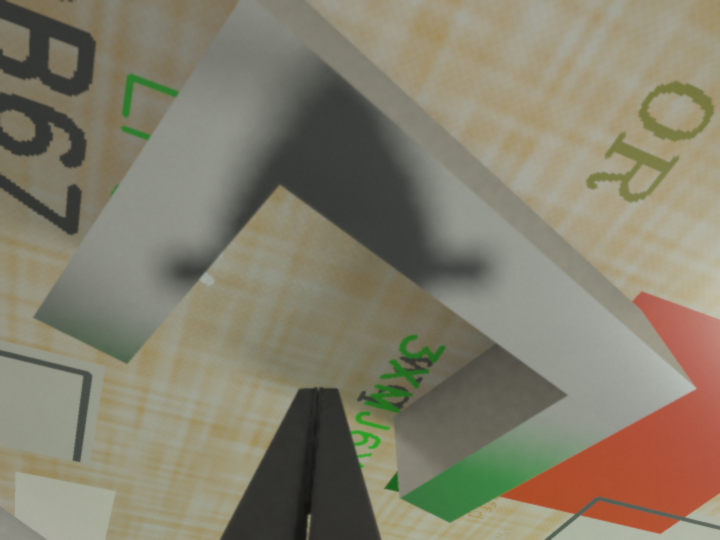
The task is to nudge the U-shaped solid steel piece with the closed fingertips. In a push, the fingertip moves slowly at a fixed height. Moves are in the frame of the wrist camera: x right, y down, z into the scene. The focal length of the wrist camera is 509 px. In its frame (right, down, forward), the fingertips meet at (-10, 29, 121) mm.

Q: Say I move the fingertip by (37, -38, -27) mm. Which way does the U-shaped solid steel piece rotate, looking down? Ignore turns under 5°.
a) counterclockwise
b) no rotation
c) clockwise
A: b

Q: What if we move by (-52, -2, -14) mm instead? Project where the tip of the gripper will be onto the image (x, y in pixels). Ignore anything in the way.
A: (67, 397)

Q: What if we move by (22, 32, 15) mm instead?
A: (404, 499)

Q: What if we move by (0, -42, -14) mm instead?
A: (313, 209)

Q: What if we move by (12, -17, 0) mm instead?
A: (369, 322)

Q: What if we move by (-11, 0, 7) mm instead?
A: (278, 386)
